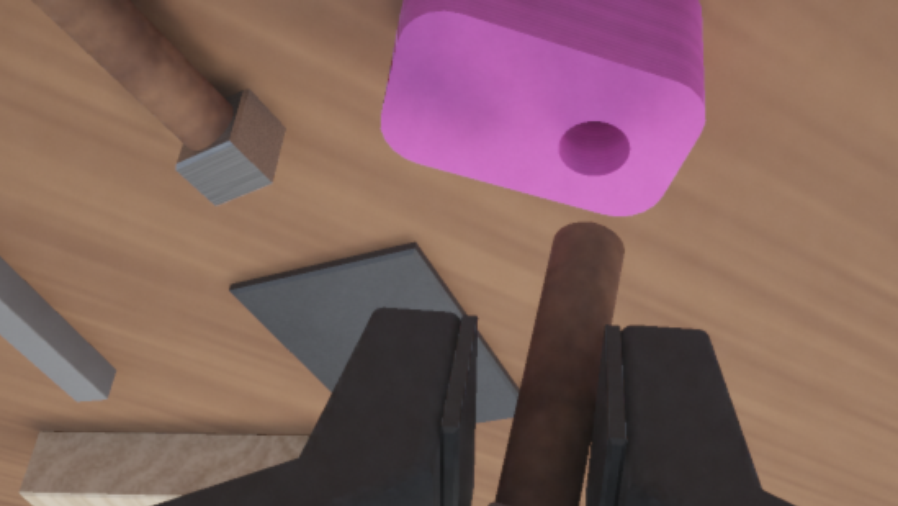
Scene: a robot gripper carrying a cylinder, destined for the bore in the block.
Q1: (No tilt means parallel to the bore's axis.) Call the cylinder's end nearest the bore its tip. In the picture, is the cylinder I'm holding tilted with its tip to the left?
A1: No
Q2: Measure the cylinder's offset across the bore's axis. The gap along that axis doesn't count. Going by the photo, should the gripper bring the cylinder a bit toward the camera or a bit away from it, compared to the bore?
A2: A bit toward the camera, 1.1 mm.
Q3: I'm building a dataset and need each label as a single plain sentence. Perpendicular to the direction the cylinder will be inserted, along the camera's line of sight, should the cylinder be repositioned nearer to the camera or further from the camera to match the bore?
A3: It should be repositioned nearer to the camera.
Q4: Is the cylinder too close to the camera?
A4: No.
